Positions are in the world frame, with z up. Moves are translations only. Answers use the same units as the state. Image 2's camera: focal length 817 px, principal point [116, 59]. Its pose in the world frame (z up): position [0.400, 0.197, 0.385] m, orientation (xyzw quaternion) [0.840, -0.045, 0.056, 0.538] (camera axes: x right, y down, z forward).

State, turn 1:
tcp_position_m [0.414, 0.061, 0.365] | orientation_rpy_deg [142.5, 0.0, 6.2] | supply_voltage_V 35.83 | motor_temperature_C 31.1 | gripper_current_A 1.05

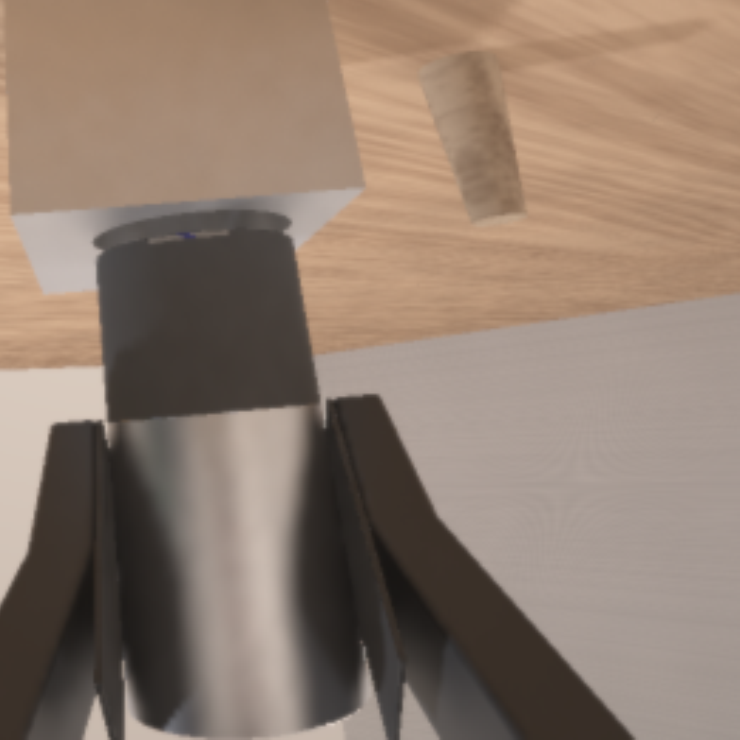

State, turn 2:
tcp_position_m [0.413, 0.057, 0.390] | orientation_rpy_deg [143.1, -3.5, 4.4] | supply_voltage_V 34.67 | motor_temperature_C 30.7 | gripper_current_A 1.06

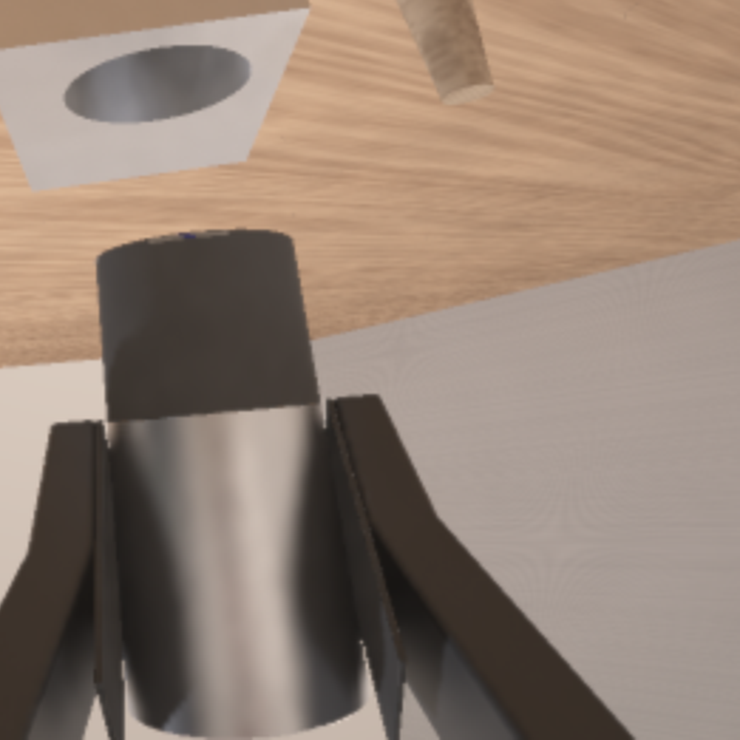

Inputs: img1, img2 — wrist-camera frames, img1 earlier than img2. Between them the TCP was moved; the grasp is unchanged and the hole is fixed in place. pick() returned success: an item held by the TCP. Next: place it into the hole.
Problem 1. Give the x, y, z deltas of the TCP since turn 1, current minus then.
[-0.001, -0.004, 0.025]

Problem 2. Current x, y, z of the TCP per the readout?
[0.413, 0.057, 0.390]
